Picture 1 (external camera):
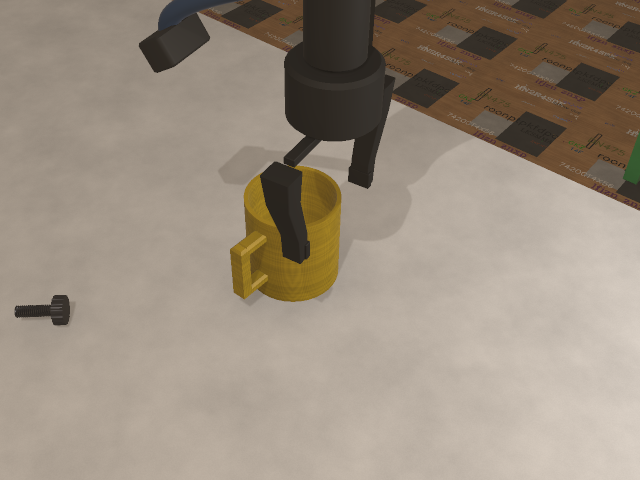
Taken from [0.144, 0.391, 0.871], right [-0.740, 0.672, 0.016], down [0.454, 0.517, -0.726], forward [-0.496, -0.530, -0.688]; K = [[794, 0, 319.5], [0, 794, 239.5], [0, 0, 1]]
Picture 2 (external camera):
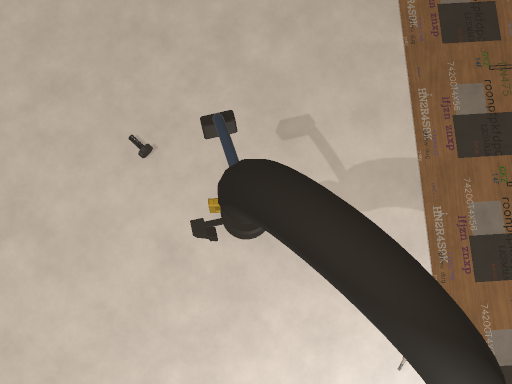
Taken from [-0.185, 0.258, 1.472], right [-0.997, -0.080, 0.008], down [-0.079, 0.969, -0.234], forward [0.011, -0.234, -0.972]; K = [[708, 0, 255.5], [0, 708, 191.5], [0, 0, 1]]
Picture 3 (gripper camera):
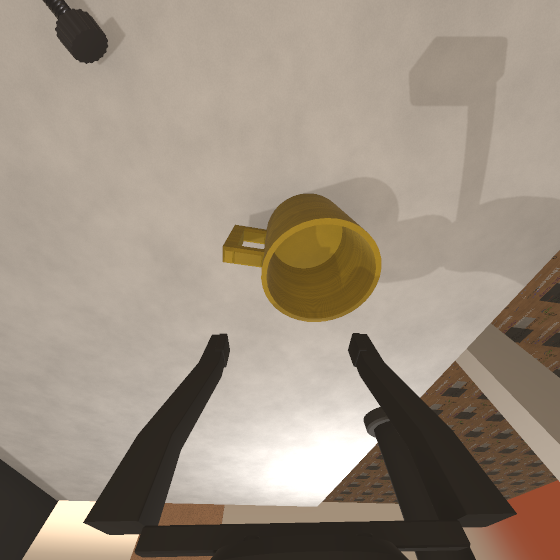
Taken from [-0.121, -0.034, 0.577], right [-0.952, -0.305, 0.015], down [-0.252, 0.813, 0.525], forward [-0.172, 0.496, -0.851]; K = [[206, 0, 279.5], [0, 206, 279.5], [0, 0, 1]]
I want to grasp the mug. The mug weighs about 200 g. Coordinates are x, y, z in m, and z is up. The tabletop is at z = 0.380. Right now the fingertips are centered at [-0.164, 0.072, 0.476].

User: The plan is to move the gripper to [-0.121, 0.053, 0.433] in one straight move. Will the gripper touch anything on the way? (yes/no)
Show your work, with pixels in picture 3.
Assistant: Path of the gripper's tip: [289, 341] to [244, 273]
Height above the table: 0.096 m to 0.053 m
After 0.021 m, a finger hits the mug at [333, 319].
Answer: yes

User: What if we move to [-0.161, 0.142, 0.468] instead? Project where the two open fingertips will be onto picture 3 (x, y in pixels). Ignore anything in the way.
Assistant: [213, 385] and [307, 384]

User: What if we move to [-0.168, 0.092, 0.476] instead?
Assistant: [230, 360] and [342, 359]
